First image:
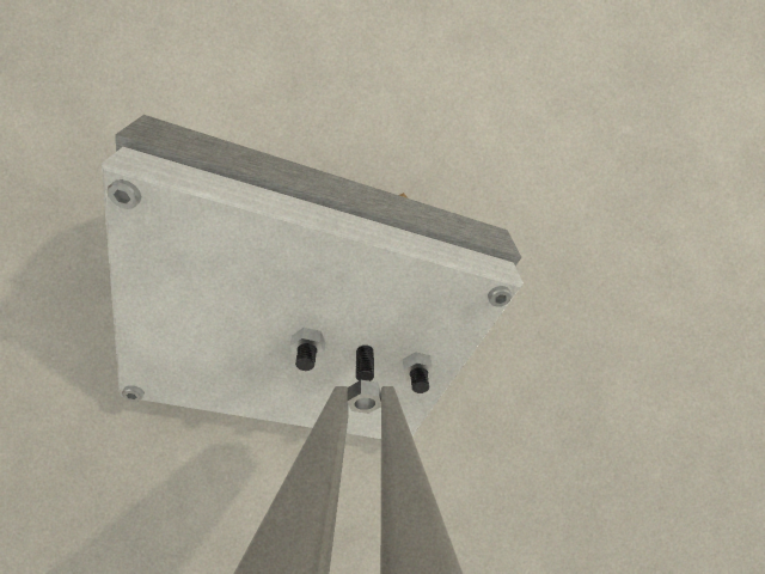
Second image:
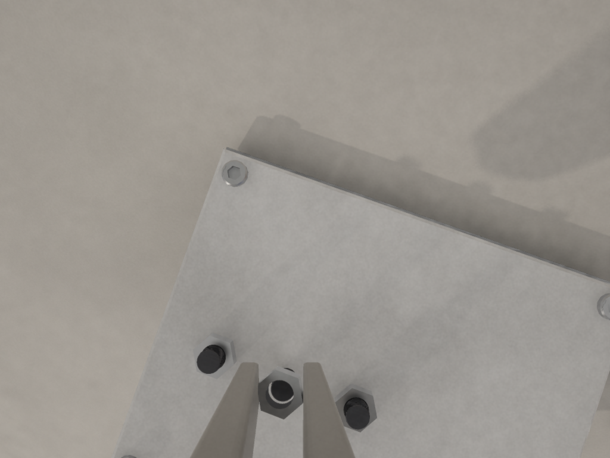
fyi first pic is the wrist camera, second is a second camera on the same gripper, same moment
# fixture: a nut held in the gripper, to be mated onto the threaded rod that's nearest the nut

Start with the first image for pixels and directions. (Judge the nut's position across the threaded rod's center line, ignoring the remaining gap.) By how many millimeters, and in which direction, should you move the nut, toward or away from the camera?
1 mm toward the camera
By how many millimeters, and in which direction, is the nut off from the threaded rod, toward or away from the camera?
1 mm away from the camera
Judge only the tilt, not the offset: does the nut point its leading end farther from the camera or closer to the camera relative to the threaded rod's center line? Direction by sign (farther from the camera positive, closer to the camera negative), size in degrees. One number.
-2.1
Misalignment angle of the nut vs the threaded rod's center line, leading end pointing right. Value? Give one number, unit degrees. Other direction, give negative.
-2.1
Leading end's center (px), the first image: [364, 389]
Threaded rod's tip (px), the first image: [364, 377]
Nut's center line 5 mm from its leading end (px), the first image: [365, 403]
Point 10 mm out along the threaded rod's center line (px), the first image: [364, 404]
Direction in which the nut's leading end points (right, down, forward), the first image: [-0.07, -0.66, 0.75]
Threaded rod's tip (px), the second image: [282, 389]
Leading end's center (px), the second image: [282, 389]
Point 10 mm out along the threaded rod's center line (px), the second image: [279, 401]
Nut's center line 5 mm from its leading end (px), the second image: [279, 394]
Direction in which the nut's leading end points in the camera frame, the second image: [0.07, 0.08, 0.99]
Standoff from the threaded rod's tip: 4 mm
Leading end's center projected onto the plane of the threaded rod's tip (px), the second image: [283, 385]
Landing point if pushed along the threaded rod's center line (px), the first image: [364, 379]
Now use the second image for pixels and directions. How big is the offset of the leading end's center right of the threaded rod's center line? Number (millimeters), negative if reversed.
0
